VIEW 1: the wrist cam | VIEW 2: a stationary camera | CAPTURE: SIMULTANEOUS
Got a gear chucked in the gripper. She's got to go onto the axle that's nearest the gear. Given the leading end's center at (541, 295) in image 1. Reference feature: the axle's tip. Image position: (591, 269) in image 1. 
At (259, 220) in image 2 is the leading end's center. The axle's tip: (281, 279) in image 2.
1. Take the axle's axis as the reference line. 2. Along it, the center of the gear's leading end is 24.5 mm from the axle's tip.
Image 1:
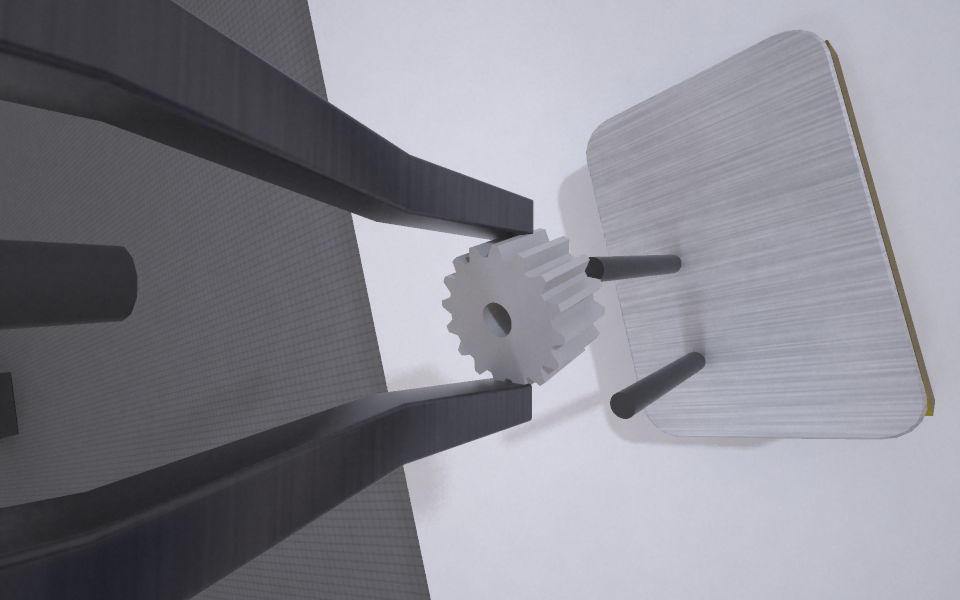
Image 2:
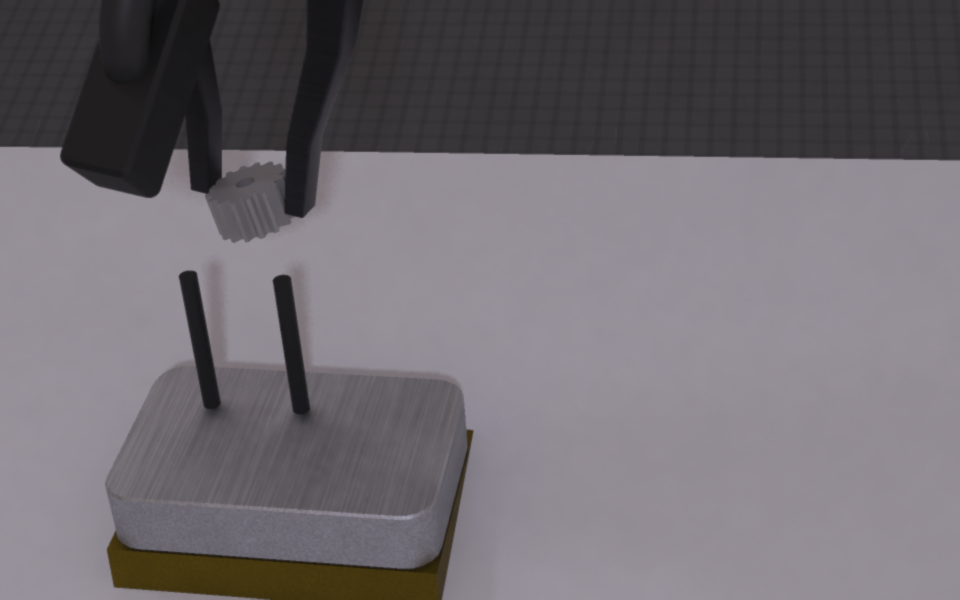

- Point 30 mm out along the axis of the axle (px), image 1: (520, 275)
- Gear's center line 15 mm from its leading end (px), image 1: (497, 319)
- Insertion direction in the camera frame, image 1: [0.66, -0.07, 0.75]
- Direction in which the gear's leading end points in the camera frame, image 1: [0.64, -0.30, 0.71]
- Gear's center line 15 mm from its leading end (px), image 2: (245, 182)
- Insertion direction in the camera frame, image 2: [0.06, 0.81, 0.58]
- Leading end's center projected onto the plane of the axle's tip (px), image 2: (268, 279)
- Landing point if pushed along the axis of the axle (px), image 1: (596, 287)

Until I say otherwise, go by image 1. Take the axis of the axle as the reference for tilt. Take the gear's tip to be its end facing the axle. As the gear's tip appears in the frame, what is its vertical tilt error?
Tip tilted up

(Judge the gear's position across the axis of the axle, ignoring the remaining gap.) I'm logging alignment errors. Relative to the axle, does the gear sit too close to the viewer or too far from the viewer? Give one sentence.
It sits too close to the viewer.

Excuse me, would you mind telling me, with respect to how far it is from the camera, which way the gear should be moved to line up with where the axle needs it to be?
Farther from the camera
